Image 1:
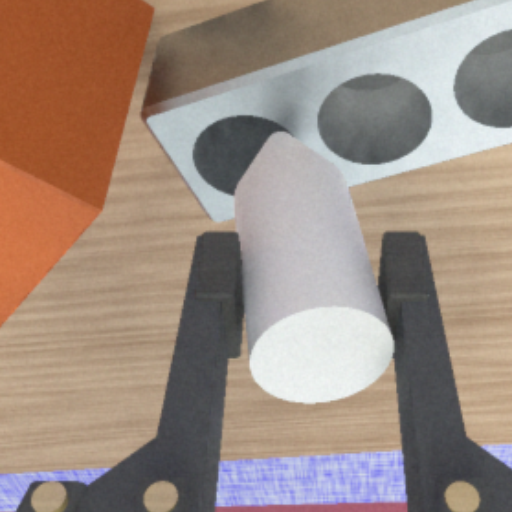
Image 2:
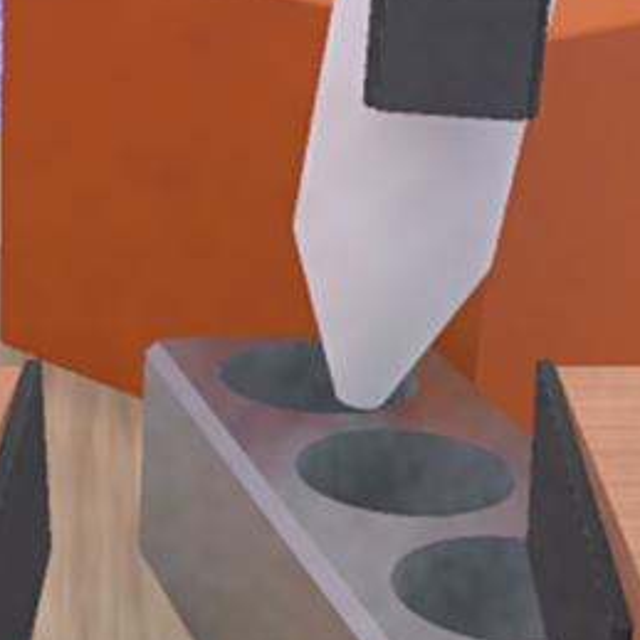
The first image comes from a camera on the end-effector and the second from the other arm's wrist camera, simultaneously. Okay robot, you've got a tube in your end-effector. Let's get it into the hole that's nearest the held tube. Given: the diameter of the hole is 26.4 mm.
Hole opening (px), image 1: [247, 158]
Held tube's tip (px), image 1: [280, 142]
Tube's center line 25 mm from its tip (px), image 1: [293, 208]
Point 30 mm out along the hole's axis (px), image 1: [240, 251]
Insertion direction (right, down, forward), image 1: [0.00, -0.74, 0.68]
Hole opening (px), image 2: [317, 376]
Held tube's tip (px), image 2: [360, 396]
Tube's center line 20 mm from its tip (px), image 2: [389, 257]
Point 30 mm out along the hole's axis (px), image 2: [334, 154]
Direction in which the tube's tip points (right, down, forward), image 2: [-0.16, 0.84, 0.52]
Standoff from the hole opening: 0.7 mm
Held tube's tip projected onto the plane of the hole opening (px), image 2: [359, 401]
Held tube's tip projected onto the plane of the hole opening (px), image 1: [280, 140]

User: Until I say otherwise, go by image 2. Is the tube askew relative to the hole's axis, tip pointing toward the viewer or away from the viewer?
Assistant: Away

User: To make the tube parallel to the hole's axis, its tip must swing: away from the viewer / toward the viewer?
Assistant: Toward

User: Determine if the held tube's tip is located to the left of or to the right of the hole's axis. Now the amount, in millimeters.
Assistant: 5.7 mm right

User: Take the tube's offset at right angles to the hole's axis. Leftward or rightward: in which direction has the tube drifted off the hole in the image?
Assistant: Rightward

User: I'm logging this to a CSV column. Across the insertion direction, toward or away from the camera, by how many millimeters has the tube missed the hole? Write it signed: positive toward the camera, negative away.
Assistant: 8.0

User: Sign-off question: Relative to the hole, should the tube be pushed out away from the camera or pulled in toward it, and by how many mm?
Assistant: Out away from the camera, 8.0 mm

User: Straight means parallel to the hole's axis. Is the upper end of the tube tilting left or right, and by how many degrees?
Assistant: Right, 6 degrees

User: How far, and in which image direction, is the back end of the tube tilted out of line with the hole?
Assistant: 6° to the right

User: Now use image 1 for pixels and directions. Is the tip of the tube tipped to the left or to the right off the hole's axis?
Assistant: Left

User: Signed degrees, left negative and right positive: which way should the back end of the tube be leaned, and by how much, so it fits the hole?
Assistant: -7°
